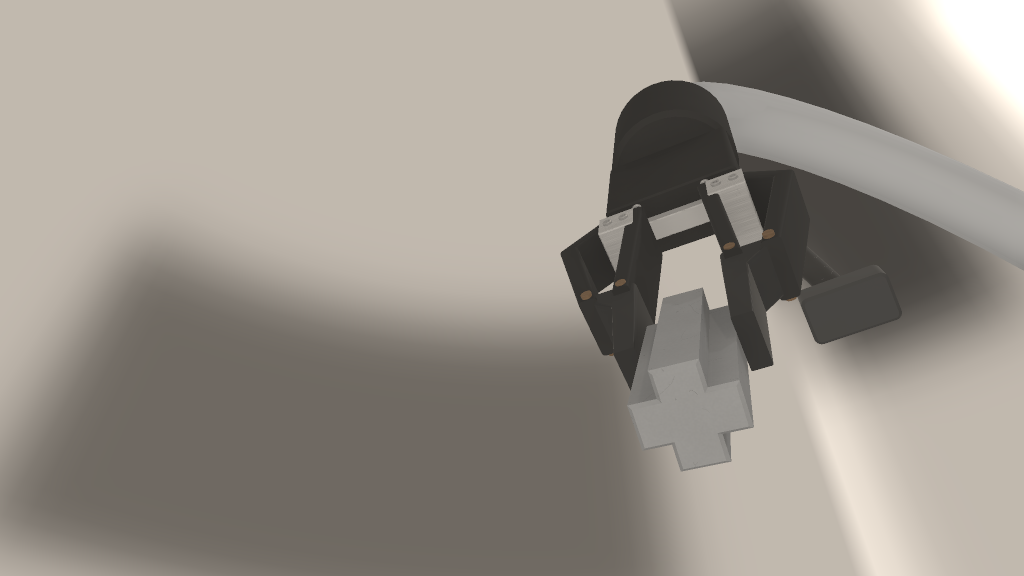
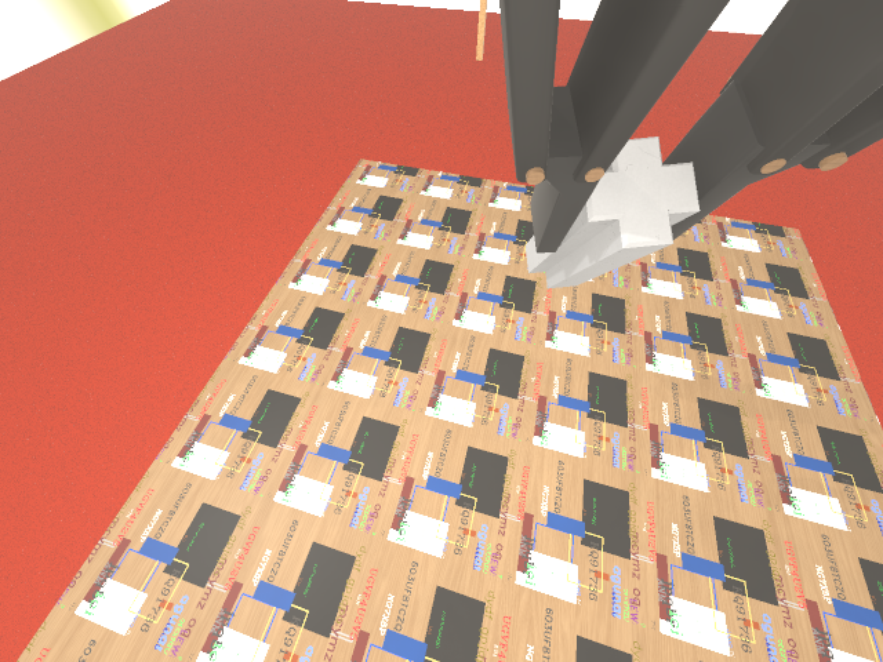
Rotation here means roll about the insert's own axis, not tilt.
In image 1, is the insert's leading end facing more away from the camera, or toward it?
Toward
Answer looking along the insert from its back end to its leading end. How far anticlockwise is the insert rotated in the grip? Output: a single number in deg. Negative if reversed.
3
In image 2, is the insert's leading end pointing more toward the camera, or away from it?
Away
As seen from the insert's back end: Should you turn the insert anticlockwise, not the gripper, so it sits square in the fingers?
No
